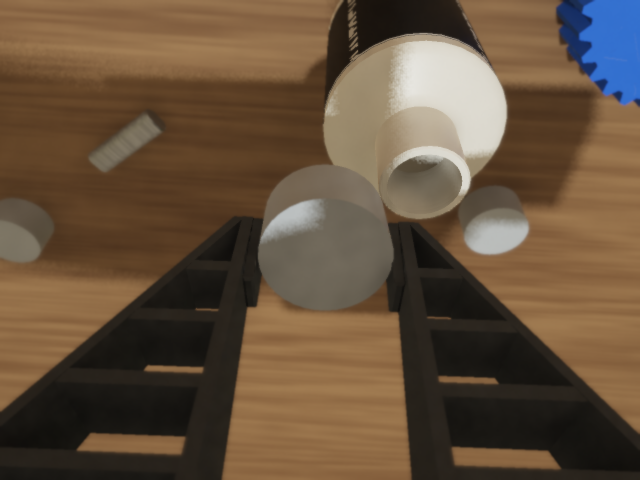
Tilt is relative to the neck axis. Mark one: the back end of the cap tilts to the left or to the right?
right
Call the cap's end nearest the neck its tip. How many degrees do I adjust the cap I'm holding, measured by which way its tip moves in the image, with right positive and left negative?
4°
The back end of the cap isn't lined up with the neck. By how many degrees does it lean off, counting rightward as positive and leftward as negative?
+4°
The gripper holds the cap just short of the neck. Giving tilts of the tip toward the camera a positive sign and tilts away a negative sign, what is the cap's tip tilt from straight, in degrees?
-11°
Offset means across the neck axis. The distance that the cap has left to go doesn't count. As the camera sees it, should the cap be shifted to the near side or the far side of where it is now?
the near side
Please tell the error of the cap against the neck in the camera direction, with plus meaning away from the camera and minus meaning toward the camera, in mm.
+1 mm
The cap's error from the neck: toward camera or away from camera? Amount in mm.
Away from camera, 1 mm.
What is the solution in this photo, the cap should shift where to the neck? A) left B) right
B
